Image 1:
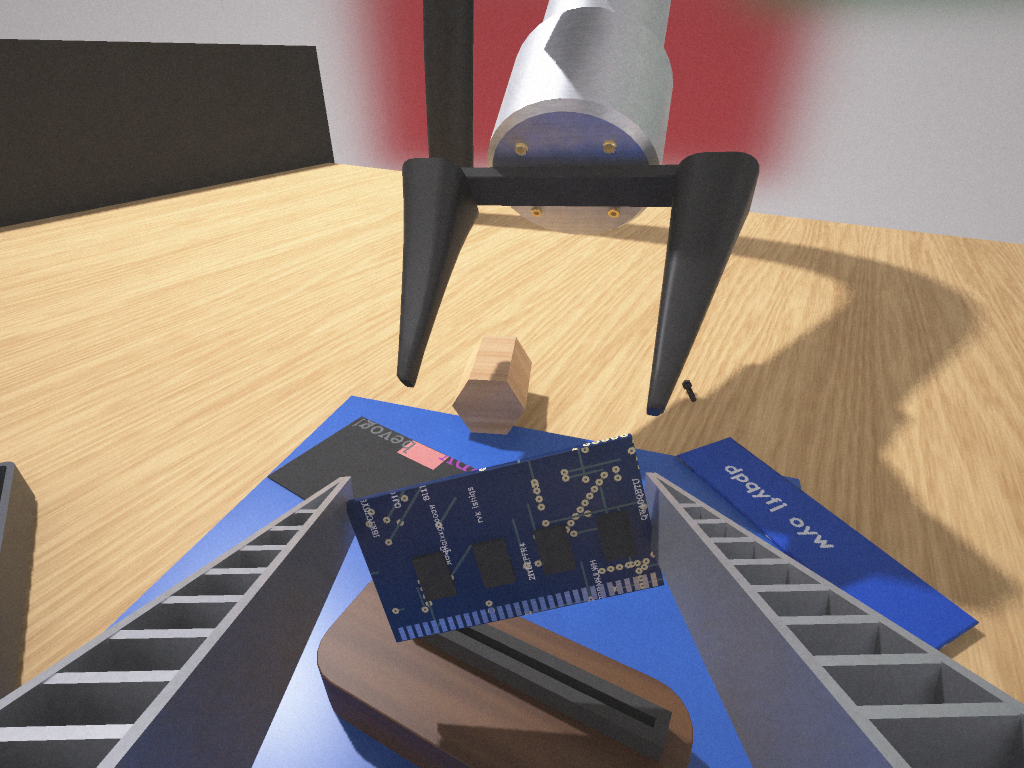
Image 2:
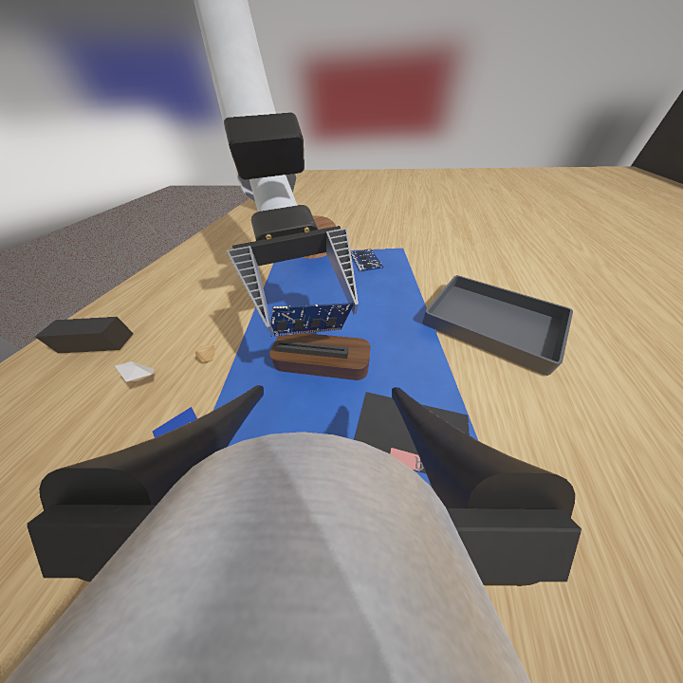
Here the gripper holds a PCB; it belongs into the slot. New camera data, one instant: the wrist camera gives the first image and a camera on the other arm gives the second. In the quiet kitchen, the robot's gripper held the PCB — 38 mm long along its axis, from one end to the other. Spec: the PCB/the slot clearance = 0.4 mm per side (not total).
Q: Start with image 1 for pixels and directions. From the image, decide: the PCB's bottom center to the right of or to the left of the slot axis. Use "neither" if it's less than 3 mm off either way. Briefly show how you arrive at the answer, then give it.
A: Bottom at (527, 612), slot at (527, 660)
Gap along the axis ≈ 19.3 mm
Pushed straight in, it lands at (526, 660)
Its miss has a component of 0.6 px left
Scale that way ≈ 3.96 px/mm
Offset = 0.6 / 3.96 = 0.2 mm
Answer: neither

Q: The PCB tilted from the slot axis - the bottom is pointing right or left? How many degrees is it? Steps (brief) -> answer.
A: Bottom at (527, 612)
30 mm back along its center line: (494, 500)
If it were straight, that would be at (530, 521)
The difference has a component of 38.2 px left
At about 4.72 px/mm, that's 38.2 / 4.72 = 8.1 mm
Its back end leans asin(8.1 / 30) = 16° that way, so its bottom points right
Answer: 16 degrees right

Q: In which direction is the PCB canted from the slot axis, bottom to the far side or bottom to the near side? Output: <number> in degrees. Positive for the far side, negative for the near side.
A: -16

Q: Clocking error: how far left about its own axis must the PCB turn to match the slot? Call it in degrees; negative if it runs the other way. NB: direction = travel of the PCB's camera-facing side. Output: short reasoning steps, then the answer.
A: Across its bottom, its midline runs from (402, 639) to (658, 584)
Matched to the slot, that would run from (427, 596) to (659, 634)
So it's rolled about 29° right
Answer: 29
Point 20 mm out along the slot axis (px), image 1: (528, 611)
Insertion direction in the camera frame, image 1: [0.00, 0.85, 0.53]
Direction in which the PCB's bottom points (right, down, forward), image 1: [0.25, 0.93, 0.26]
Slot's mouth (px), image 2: (310, 346)
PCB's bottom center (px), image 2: (307, 332)
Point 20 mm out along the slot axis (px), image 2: (307, 331)
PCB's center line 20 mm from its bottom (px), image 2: (311, 319)
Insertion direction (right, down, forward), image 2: [0.05, 0.69, 0.72]
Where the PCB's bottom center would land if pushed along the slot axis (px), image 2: (310, 346)
